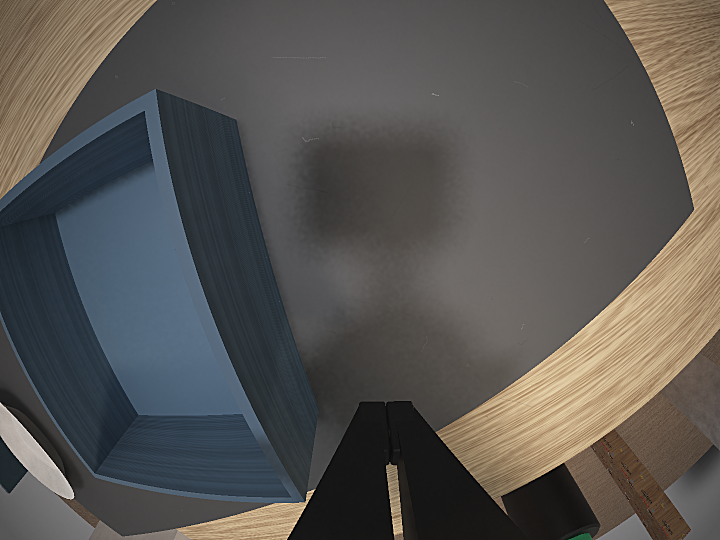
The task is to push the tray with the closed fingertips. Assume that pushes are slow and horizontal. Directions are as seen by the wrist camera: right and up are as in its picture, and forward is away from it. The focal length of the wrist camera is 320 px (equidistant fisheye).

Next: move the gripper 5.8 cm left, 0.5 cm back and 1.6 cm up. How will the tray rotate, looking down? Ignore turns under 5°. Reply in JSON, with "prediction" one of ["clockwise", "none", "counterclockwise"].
{"prediction": "none"}
